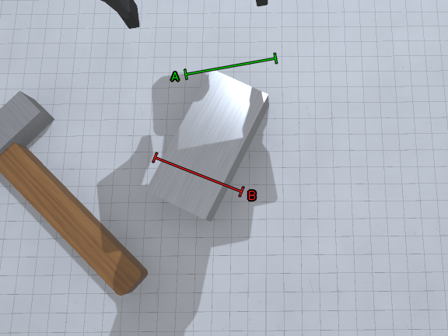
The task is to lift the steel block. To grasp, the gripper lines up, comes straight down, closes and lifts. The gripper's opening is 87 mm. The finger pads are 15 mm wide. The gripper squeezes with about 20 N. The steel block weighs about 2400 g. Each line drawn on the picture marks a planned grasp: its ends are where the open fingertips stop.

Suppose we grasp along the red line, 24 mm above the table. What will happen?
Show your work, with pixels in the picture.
Open fingertips: (154, 157) and (241, 191)
Way in: clear.
The fingers overlap it by 16 mm from their tips.
Width at the pads: 60 mm
Once gripped, the pads press on it head-on.
Weight: about 2400 g
Center of mass: (211, 145), 30 mm horizontally from the middle of where it's gripped
That's more twist than the pads can resist.
Answer: It swings in the fingers, since they grip too far from its center of mass.
